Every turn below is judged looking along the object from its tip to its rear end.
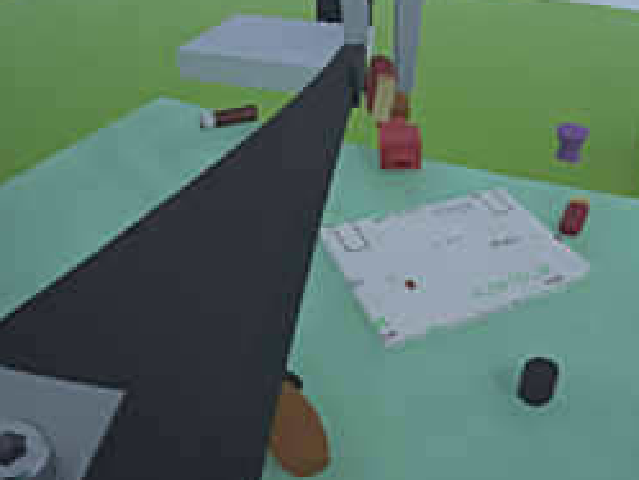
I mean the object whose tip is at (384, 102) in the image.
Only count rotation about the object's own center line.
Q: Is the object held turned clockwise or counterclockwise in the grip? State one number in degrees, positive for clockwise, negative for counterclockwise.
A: 11
